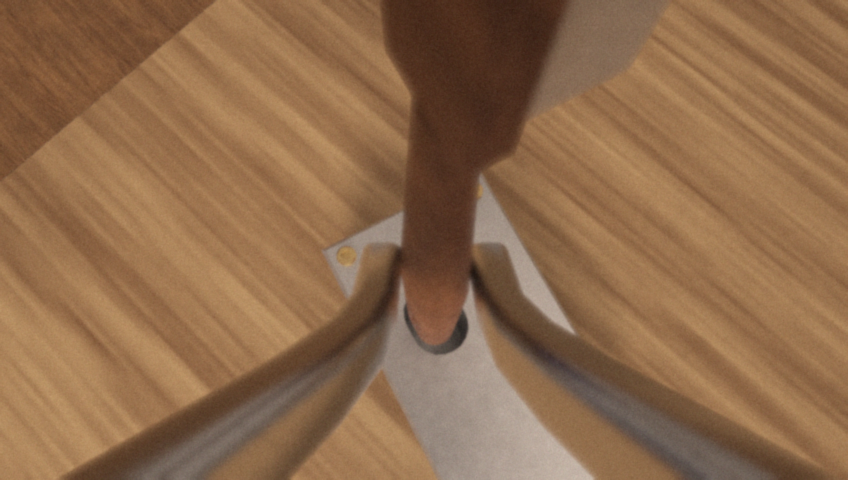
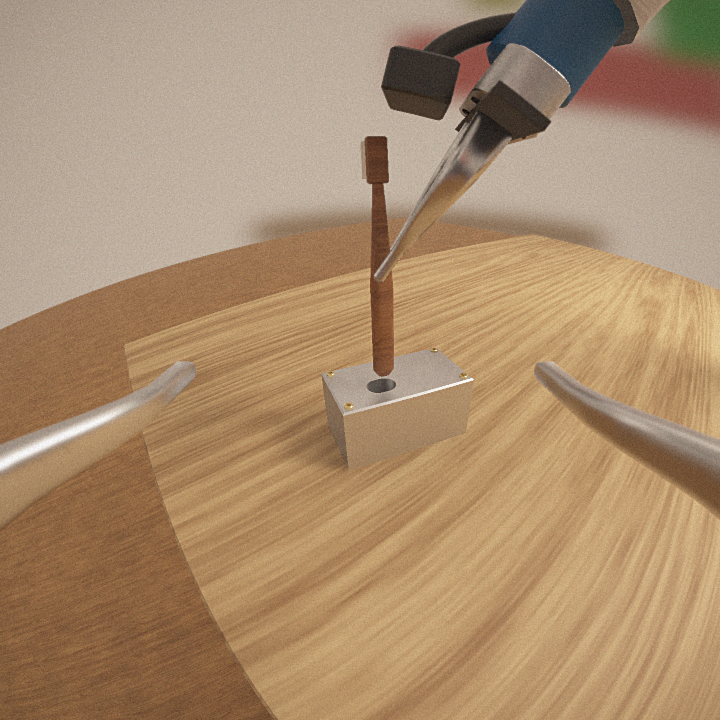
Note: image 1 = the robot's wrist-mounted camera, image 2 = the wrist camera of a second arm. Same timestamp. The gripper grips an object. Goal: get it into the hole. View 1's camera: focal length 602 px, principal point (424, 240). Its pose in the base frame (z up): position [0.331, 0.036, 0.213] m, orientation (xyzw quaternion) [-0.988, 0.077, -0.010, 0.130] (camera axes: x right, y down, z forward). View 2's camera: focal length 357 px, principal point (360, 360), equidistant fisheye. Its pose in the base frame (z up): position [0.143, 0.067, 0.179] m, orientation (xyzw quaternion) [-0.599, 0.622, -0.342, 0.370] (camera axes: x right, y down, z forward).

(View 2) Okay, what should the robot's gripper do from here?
It's lined up and straight, so push it straight in.
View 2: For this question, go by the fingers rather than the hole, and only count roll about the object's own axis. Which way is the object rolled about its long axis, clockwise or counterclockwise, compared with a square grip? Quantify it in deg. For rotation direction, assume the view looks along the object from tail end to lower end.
counterclockwise, 28°
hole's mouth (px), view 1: (435, 318)
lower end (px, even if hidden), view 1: (430, 321)
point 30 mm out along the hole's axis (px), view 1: (438, 300)
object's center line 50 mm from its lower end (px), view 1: (433, 284)
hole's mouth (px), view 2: (381, 385)
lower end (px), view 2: (383, 373)
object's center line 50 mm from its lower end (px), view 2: (382, 299)
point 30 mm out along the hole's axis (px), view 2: (380, 344)
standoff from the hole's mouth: 10 mm
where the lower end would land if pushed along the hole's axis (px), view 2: (384, 386)
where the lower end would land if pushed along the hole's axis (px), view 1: (430, 325)
